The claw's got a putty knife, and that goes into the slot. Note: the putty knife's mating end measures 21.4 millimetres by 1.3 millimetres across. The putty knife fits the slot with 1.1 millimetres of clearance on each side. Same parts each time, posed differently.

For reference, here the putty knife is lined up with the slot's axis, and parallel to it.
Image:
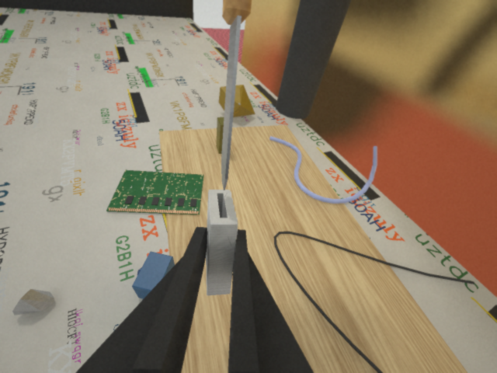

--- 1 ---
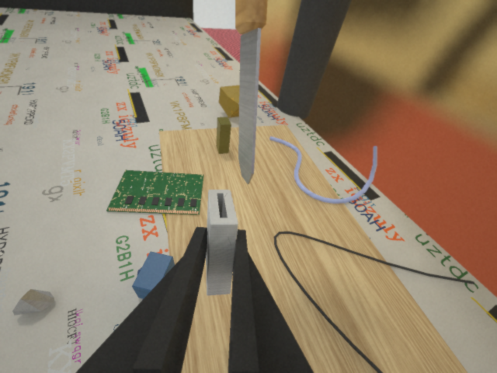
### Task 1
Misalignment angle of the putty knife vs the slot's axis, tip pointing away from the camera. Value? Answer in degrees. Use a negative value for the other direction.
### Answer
0.6
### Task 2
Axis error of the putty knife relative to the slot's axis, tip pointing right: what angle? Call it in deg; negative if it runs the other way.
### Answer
4.5
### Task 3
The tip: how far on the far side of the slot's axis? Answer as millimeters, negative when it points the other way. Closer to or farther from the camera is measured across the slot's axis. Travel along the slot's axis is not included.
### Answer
10.3

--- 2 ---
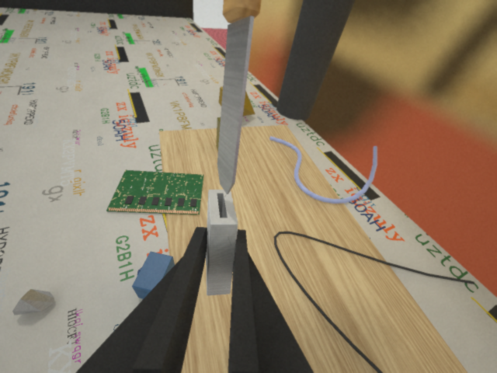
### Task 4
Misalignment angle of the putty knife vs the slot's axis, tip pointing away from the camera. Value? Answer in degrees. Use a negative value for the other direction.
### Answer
-0.1
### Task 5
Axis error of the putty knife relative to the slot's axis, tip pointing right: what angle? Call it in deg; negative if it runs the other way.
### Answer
-0.9
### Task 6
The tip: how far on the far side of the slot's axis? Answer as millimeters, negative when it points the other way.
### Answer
-3.6
